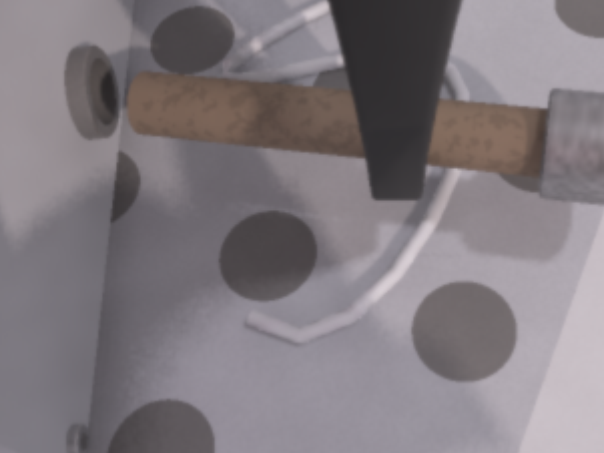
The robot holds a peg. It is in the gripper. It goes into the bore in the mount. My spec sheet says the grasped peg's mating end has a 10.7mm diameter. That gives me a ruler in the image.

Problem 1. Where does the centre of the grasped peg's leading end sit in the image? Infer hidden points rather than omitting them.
(143, 102)

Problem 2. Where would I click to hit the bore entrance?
(103, 91)

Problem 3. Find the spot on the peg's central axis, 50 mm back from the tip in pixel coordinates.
(436, 132)

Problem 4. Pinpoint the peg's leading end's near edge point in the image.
(127, 103)

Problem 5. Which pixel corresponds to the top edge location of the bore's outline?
(98, 57)

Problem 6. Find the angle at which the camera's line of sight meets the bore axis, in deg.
70°

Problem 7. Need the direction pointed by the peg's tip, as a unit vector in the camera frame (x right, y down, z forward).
[-0.98, -0.11, 0.18]

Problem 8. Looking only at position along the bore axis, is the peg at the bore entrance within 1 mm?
No

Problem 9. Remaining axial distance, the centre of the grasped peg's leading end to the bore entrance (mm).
7.6 mm

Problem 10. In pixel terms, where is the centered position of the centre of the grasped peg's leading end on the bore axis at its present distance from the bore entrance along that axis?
(147, 87)

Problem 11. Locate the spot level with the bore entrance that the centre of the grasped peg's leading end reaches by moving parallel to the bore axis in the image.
(98, 107)

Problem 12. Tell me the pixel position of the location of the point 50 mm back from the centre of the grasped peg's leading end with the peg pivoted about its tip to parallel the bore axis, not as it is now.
(440, 74)

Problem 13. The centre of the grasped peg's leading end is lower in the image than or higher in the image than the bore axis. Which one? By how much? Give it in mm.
Lower, 2.5 mm

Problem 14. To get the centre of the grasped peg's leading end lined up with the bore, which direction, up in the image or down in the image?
Up

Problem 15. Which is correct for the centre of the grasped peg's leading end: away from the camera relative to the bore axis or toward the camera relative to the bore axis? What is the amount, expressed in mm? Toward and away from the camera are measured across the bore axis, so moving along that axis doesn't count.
Toward, 3.2 mm

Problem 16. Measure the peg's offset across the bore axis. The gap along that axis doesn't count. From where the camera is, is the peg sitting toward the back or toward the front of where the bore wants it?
front

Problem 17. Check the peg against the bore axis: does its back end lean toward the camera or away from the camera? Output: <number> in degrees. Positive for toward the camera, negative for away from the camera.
11

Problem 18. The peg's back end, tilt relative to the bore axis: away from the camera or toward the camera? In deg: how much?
Toward, 11°

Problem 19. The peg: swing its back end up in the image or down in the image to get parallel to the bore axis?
Up

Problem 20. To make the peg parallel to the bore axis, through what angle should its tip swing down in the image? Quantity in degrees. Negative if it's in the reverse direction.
10
